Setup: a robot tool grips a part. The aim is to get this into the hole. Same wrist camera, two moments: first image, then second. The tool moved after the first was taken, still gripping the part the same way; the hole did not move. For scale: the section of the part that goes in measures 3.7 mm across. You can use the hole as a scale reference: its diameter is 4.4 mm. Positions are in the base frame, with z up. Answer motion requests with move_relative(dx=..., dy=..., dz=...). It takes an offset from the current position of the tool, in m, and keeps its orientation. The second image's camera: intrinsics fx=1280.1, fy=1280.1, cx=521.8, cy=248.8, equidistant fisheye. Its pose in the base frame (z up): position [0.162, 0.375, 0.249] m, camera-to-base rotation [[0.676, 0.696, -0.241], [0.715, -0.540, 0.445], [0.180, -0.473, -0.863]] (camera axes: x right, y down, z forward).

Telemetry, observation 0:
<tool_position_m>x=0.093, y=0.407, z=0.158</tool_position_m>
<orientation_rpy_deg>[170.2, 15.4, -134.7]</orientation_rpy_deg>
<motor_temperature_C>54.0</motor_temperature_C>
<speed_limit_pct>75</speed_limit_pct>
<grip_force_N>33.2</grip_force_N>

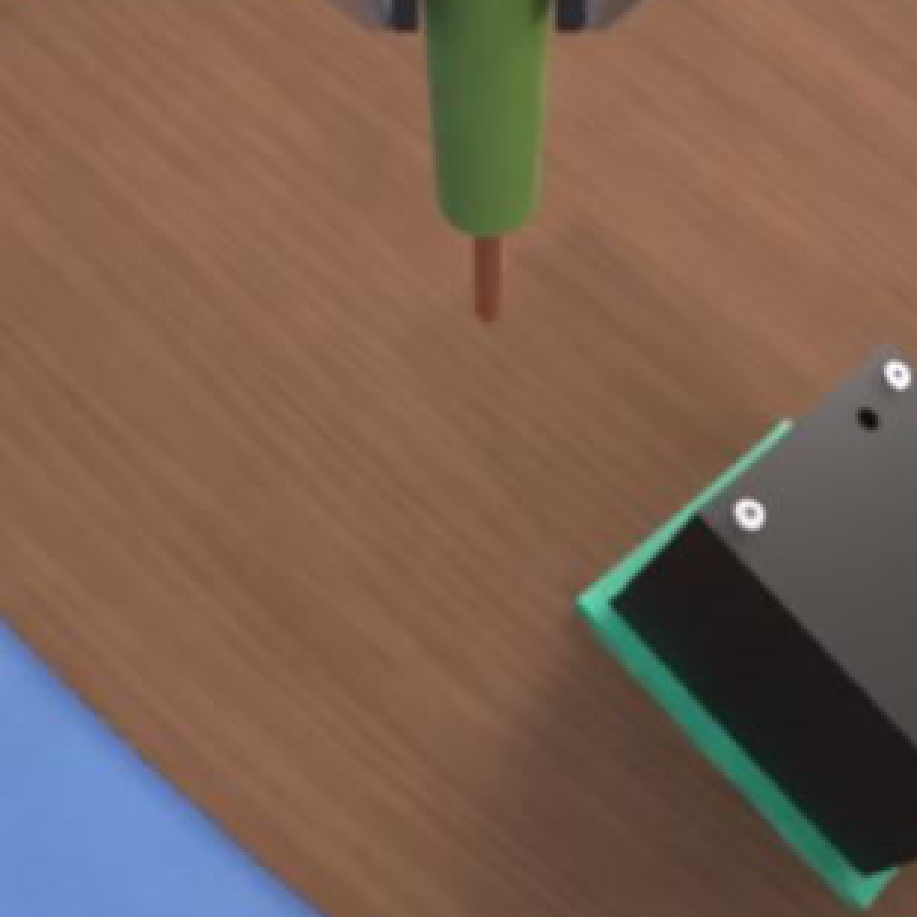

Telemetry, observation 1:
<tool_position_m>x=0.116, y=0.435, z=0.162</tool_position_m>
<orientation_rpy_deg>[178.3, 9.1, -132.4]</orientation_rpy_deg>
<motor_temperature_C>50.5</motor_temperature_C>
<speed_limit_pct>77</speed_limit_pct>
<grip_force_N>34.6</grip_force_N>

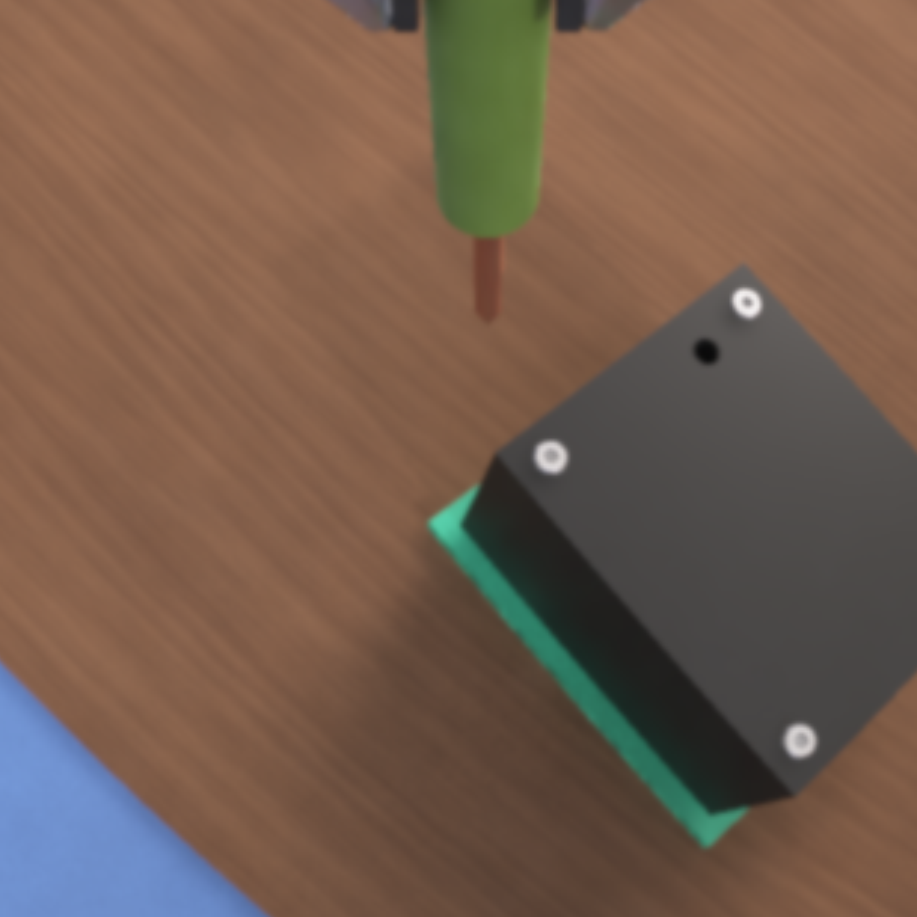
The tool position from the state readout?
x=0.116, y=0.435, z=0.162
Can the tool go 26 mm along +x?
move_relative(dx=0.026, dy=0.000, dz=0.000)
